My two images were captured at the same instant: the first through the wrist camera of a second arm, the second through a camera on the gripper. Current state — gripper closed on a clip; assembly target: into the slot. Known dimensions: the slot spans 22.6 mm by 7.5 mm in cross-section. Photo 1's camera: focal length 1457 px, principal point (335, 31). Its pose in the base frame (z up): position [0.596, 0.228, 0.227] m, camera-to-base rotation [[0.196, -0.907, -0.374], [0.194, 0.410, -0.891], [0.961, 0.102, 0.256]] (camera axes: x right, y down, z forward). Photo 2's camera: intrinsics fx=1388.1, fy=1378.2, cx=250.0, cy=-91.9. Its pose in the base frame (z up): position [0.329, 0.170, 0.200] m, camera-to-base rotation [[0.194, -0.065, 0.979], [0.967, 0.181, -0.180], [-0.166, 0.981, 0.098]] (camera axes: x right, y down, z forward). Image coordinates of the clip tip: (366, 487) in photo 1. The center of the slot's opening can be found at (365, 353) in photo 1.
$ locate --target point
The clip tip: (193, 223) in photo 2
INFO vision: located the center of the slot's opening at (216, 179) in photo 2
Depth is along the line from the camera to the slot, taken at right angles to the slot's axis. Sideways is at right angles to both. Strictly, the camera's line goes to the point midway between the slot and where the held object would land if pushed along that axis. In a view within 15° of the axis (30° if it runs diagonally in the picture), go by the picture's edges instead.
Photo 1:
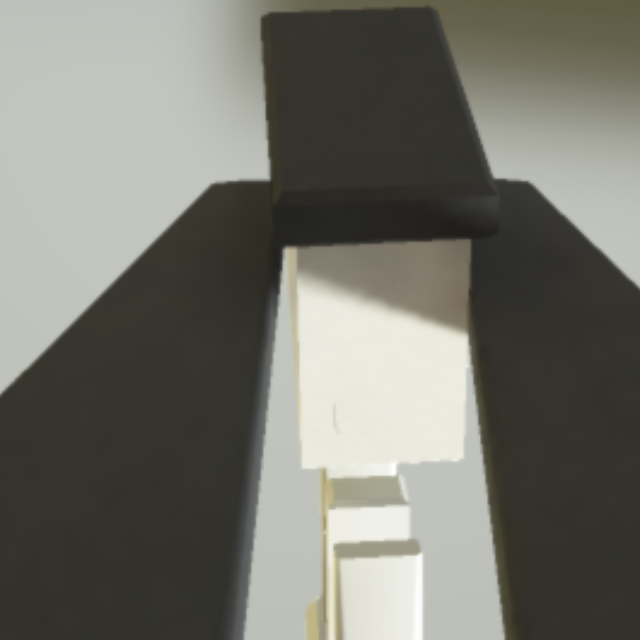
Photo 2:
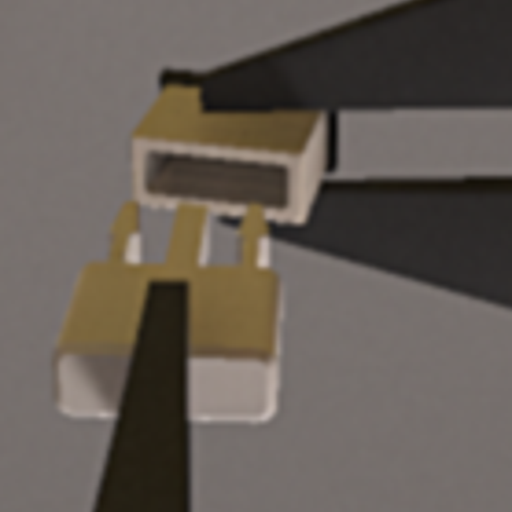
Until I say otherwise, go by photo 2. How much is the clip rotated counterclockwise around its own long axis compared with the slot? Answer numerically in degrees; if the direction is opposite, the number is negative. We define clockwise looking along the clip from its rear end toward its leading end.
0
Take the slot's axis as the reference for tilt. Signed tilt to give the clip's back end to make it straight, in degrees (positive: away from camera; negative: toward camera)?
+5°
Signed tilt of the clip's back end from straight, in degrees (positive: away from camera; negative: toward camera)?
-5°
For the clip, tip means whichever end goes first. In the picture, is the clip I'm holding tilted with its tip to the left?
Yes
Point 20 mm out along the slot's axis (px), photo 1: (366, 542)
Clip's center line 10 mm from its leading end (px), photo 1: (367, 590)
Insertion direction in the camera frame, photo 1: [-0.01, -0.91, -0.42]
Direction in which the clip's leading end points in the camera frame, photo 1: [-0.01, -0.97, -0.25]
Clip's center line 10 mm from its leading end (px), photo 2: (187, 259)
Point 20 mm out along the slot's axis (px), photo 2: (179, 245)
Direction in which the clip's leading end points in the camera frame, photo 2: [0.05, -0.26, 0.96]
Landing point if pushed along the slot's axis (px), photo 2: (217, 180)
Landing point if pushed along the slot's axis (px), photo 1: (366, 355)
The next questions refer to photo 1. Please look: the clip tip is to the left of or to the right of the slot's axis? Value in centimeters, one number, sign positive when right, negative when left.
0.0
